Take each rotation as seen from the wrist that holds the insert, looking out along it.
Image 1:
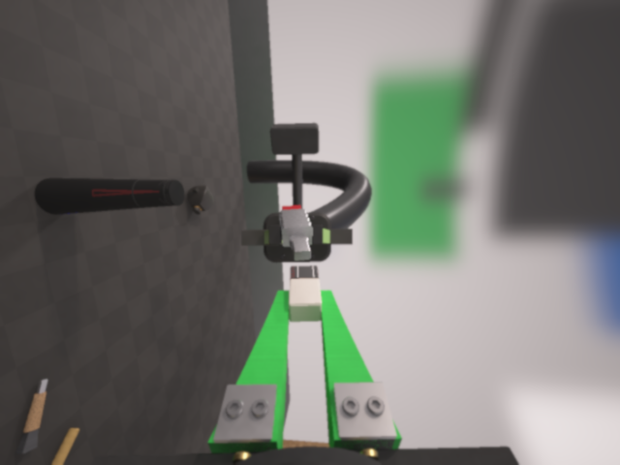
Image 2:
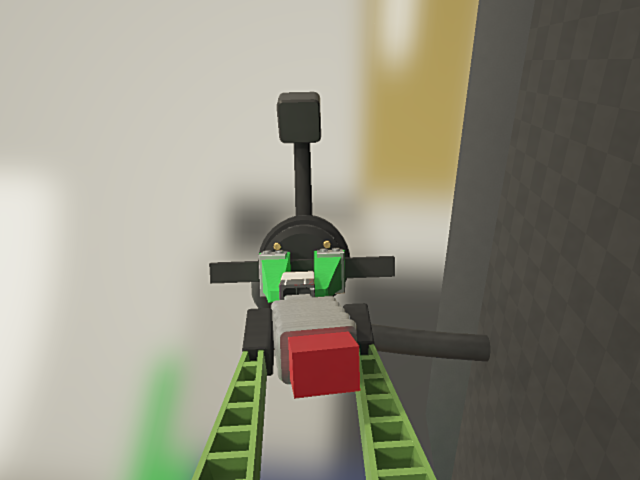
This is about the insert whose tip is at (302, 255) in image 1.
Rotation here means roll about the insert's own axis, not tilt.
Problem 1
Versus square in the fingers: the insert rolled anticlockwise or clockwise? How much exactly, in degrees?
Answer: 0°
